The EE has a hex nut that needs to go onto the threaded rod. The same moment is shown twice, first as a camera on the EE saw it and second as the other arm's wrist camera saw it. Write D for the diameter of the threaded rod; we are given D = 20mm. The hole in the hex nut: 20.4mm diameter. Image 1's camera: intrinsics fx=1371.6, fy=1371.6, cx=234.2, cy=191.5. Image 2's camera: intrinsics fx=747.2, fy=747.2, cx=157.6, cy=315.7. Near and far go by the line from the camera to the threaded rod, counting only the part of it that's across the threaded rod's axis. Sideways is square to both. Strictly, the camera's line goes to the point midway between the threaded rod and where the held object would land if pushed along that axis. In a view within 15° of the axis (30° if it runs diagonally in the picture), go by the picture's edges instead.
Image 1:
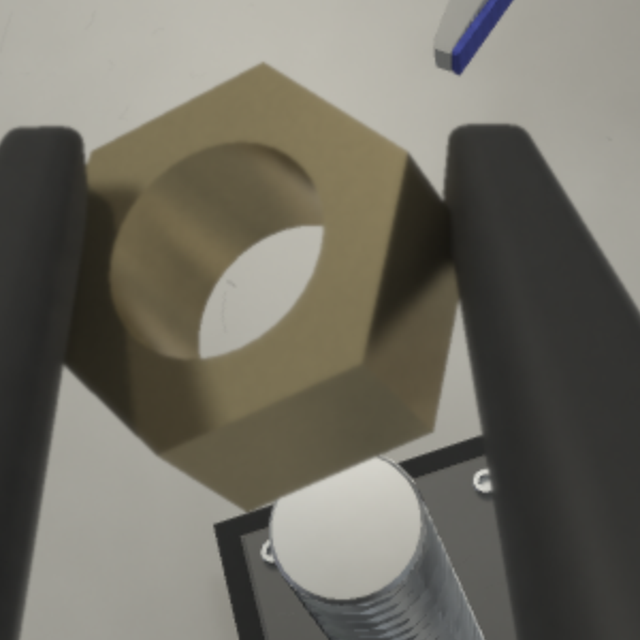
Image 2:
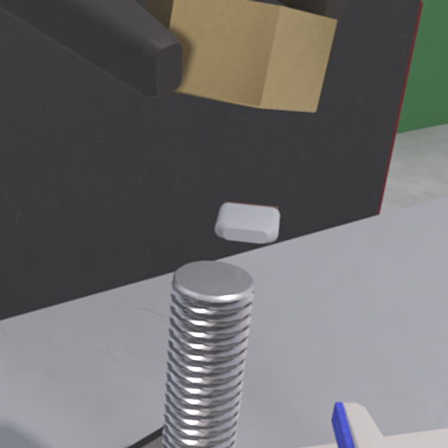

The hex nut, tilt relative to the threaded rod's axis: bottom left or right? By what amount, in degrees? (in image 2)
6.0° left
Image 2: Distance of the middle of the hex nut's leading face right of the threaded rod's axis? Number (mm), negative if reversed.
-1
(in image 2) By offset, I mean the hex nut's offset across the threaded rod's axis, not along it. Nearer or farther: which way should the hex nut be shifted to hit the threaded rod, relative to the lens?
Farther
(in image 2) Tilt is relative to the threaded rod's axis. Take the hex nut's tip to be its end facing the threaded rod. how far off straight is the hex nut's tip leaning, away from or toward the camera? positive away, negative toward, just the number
-9.7°
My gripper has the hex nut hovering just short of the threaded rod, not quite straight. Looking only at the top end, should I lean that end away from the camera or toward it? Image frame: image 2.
Toward the camera.
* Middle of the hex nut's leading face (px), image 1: (294,322)
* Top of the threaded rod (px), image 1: (345,523)
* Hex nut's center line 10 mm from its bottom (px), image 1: (248,279)
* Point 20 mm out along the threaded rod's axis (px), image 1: (307,457)
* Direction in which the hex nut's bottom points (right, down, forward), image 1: [0.44, 0.45, 0.77]
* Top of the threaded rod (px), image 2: (213,277)
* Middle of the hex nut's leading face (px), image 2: (223,95)
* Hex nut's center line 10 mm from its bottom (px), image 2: (233,42)
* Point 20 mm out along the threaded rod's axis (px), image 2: (221,197)
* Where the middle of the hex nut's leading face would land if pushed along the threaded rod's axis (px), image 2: (206,287)
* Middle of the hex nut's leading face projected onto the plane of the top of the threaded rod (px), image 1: (379,493)
